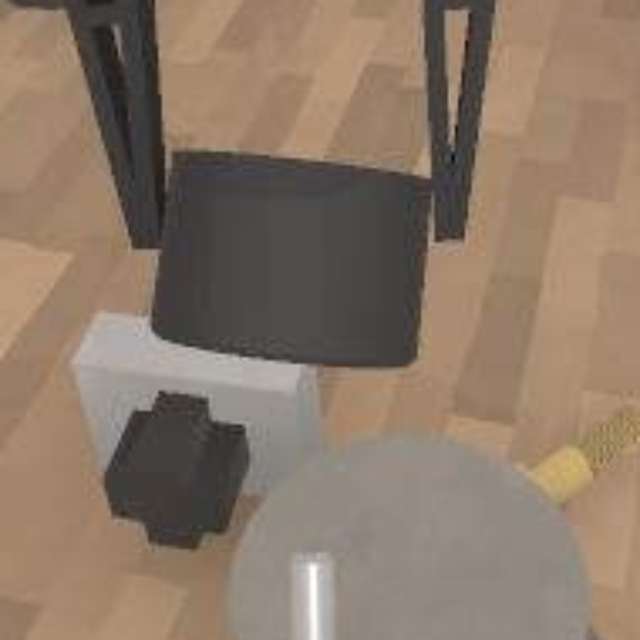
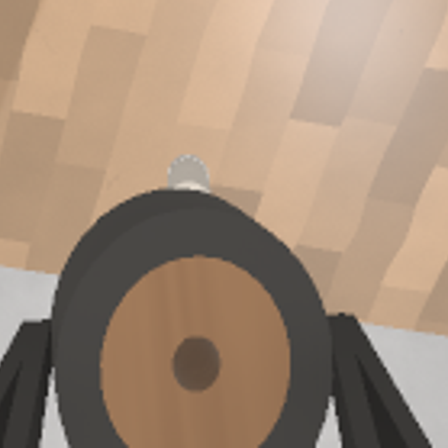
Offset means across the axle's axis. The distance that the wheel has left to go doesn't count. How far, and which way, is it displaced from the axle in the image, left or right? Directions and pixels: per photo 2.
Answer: 2.3 mm left
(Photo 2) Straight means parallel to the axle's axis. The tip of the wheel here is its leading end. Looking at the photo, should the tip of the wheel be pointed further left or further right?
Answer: It should be pointed further right.
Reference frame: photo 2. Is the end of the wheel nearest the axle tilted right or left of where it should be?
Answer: left
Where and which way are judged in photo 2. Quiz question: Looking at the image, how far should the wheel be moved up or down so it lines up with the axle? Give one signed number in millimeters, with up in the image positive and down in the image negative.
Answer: +3.1 mm
